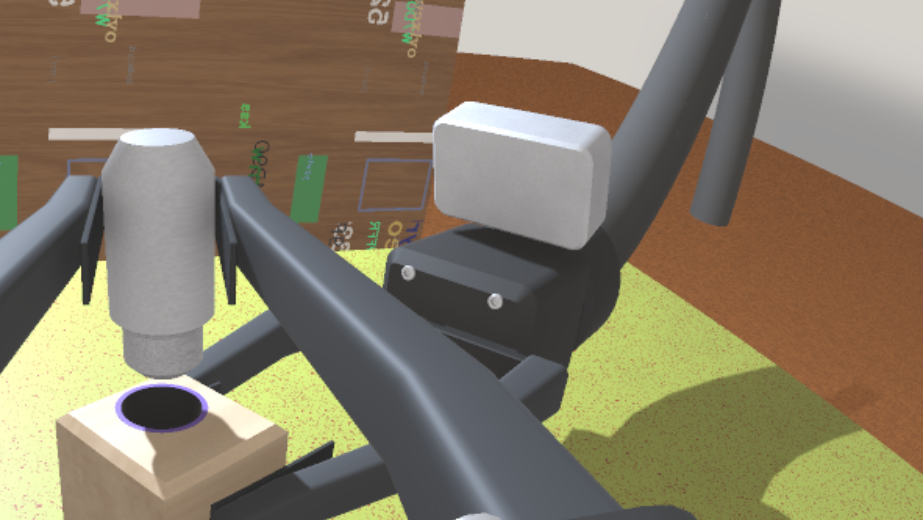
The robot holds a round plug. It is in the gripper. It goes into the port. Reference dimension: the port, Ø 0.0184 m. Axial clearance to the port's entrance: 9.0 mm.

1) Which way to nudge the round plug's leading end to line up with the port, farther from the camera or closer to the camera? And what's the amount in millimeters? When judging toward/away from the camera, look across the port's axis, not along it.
Closer, 3.3 mm
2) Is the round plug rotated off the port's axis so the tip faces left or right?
Right
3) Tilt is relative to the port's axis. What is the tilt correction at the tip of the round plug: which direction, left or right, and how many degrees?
Left, 2°
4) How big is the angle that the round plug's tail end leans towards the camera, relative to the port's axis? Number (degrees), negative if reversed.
1
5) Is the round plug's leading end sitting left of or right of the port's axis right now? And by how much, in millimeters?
Right, 0.5 mm
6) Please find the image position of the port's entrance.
[161, 407]
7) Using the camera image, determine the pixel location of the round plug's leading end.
[163, 365]
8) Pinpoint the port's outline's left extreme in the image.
[120, 406]
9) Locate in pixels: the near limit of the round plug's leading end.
[163, 379]
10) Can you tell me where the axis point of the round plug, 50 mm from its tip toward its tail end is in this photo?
[157, 148]
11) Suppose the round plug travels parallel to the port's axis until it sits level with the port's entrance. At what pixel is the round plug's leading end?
[163, 399]
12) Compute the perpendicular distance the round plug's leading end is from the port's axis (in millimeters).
3.3 mm
